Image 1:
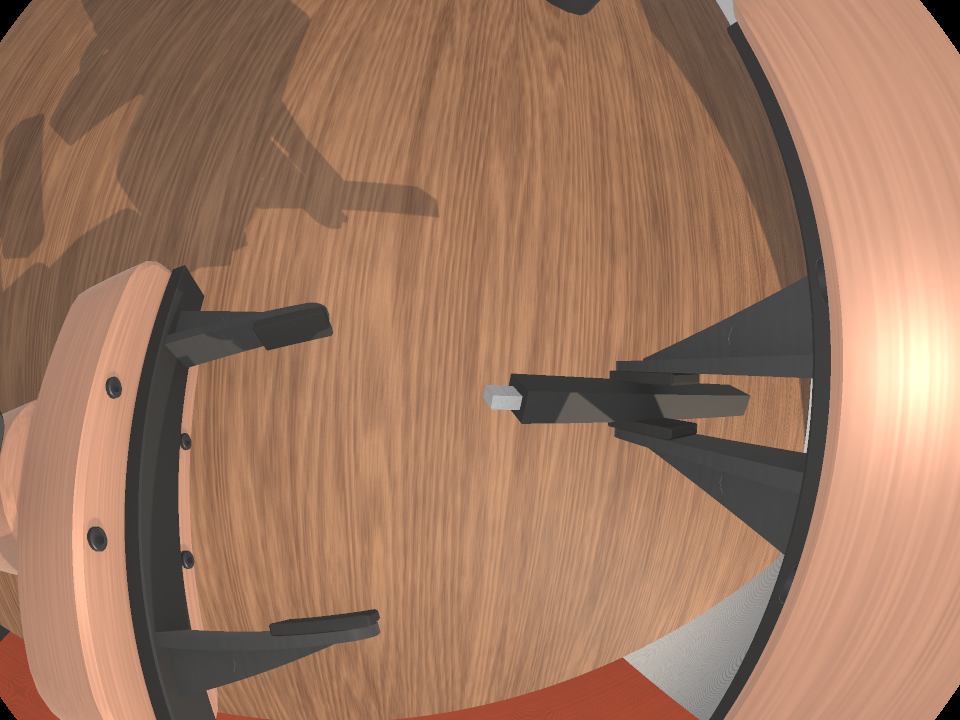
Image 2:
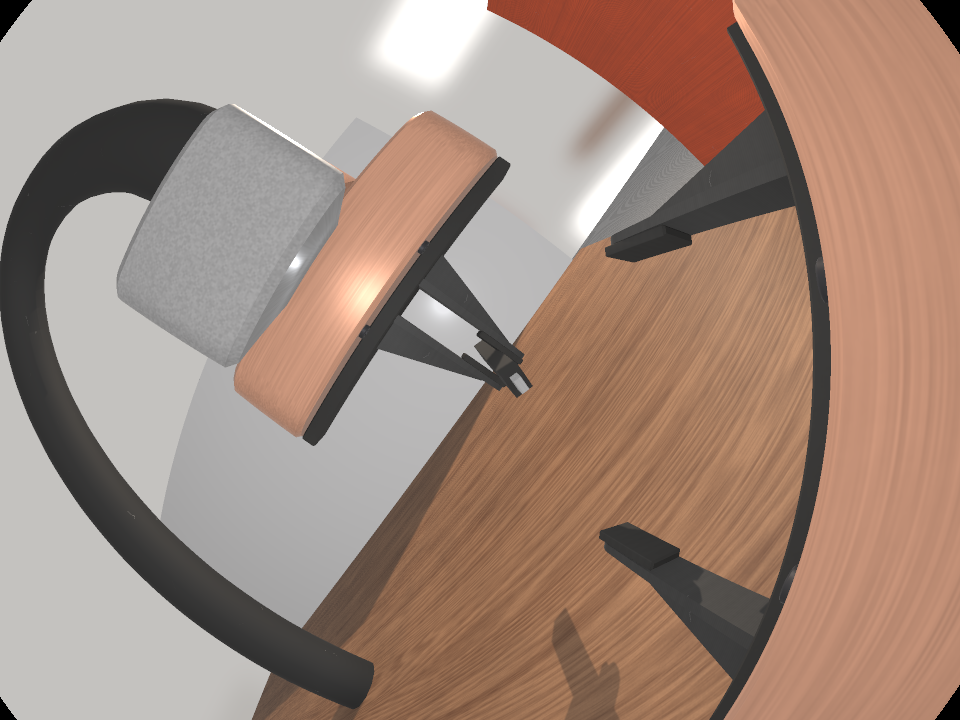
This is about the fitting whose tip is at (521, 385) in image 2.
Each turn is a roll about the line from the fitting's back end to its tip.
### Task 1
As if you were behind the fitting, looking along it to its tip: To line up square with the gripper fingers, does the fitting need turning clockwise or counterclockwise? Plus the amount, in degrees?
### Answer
19° clockwise
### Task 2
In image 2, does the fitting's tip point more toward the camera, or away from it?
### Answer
toward
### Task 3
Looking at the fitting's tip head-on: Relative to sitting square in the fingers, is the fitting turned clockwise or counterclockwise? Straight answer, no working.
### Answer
clockwise
